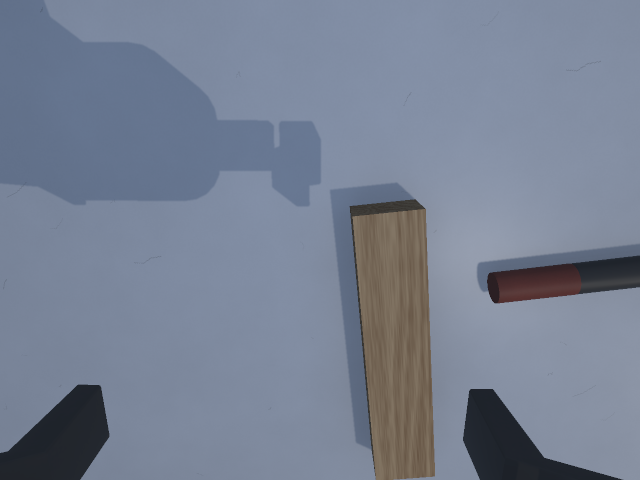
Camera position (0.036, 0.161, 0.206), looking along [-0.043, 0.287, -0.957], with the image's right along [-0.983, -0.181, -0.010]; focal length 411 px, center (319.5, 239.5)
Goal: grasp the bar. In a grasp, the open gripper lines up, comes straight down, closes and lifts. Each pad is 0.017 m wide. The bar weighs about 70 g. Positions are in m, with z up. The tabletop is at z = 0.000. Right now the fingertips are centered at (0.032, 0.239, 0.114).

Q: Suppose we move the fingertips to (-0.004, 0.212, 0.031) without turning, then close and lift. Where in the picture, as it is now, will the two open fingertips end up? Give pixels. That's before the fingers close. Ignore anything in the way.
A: (283, 248) and (501, 250)

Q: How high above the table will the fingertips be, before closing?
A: 0.031 m

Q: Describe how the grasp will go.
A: The fingers miss it, and close on air.
